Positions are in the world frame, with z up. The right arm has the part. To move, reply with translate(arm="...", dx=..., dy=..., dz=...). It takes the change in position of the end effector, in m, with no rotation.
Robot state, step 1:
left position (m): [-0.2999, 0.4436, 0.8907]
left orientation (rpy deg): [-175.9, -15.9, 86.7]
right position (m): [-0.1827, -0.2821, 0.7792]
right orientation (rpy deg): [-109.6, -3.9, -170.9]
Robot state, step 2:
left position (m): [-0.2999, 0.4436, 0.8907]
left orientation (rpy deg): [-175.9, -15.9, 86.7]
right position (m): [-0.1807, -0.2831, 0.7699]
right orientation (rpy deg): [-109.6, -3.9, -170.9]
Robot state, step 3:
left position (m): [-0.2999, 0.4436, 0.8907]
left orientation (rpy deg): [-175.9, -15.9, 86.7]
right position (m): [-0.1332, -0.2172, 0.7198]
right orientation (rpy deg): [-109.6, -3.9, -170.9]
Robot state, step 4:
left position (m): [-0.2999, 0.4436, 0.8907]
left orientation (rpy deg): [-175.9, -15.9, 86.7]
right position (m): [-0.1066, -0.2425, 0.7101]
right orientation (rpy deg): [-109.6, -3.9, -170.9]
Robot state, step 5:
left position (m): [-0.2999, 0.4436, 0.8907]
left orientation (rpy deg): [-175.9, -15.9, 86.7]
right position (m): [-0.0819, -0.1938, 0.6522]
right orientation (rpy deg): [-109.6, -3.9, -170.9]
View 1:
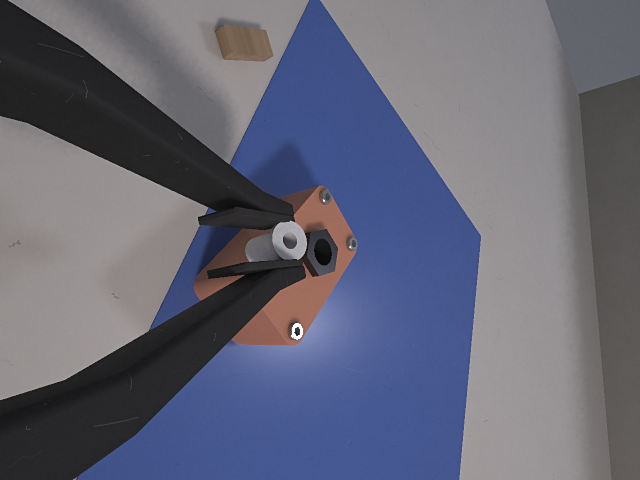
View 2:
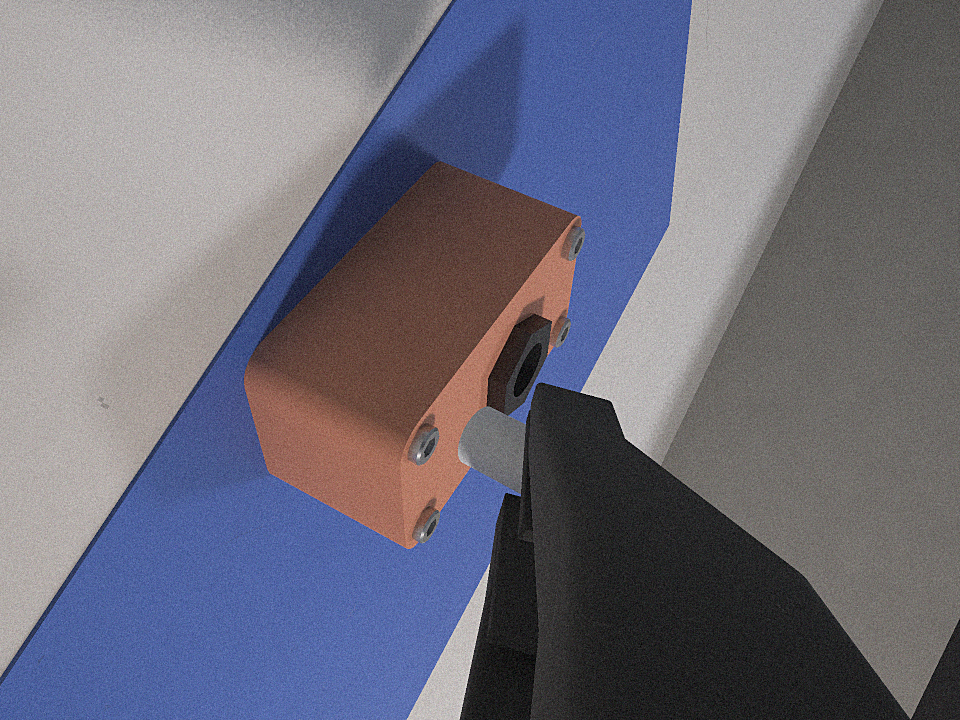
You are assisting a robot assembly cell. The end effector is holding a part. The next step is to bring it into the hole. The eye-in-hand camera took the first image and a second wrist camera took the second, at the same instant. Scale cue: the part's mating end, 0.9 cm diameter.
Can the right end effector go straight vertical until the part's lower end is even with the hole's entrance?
translate(arm="right", dx=0.0000, dy=0.0000, dz=-0.0075)
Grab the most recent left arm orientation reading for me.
[-175.9, -15.9, 86.7]
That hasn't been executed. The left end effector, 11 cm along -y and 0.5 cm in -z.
translate(arm="left", dx=0.0000, dy=-0.1100, dz=-0.0050)
